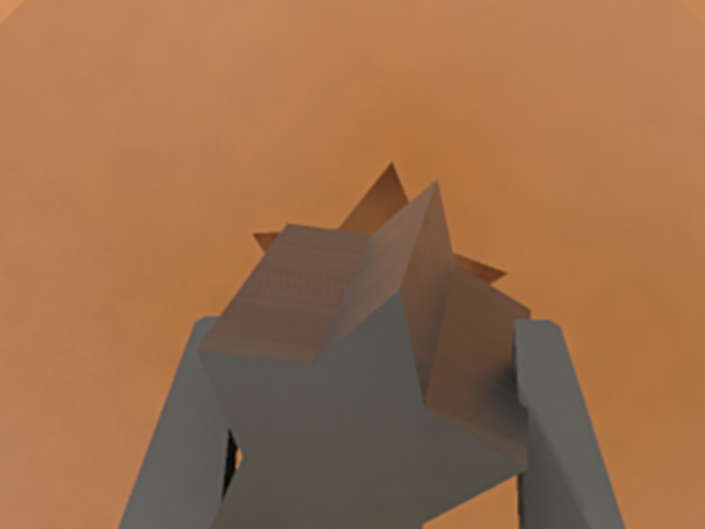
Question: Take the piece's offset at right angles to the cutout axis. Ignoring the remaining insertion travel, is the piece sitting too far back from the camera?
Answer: No.

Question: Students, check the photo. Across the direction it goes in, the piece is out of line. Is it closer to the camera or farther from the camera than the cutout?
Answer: Closer

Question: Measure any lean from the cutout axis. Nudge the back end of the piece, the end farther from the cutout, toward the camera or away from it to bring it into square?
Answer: Away from it

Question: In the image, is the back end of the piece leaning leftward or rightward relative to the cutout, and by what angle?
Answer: Leftward, 3°

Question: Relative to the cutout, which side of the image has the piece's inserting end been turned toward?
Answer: Right

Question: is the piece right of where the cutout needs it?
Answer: yes

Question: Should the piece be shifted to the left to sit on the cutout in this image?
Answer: Yes

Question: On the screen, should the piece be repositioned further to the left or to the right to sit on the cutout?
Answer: It should be repositioned further to the left.

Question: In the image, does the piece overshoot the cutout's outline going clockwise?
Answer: Yes.
